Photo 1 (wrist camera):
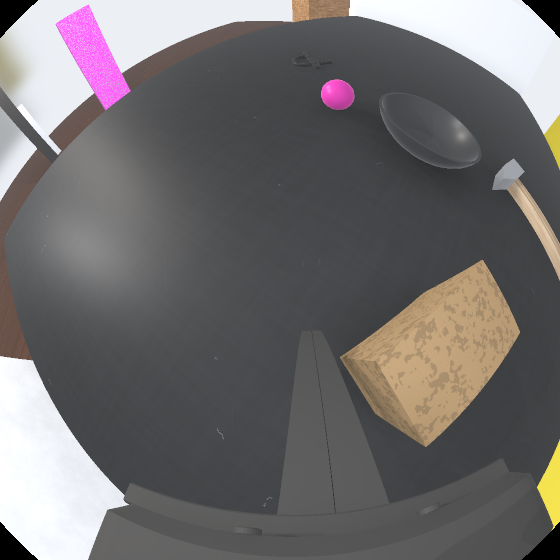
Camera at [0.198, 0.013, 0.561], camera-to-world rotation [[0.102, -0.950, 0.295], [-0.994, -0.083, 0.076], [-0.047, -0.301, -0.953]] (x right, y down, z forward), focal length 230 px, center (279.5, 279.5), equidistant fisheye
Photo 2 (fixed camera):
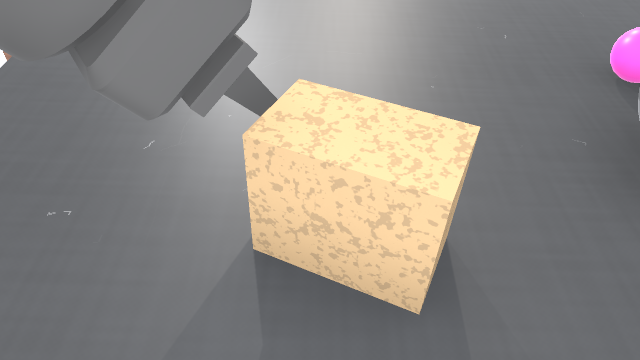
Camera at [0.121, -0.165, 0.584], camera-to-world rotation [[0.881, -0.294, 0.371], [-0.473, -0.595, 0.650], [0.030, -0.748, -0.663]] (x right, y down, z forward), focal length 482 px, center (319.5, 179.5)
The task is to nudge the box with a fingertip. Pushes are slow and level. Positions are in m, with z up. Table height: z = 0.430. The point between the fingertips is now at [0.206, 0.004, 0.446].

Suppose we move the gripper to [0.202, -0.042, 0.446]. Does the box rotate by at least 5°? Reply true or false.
true
